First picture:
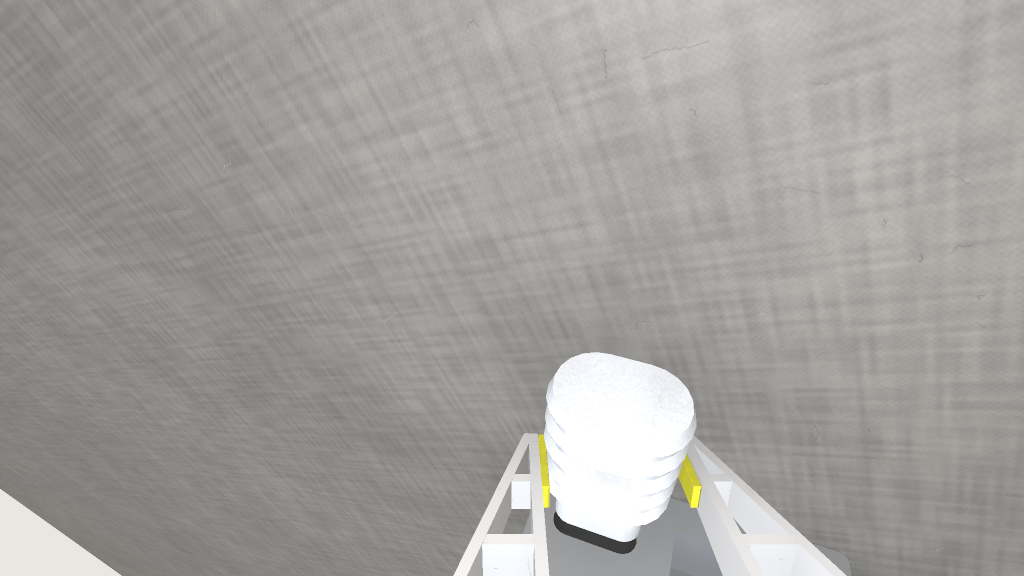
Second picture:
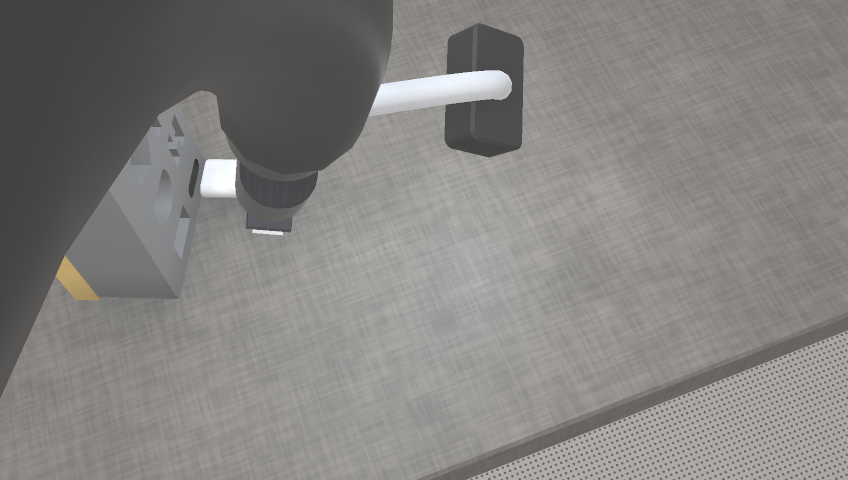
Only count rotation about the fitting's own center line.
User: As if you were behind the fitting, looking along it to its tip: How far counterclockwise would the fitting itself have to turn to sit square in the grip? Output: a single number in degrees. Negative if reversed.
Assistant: 20
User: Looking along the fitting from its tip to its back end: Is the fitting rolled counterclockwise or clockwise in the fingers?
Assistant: Counterclockwise
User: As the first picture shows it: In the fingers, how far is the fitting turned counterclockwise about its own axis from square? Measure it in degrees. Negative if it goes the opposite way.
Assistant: -20
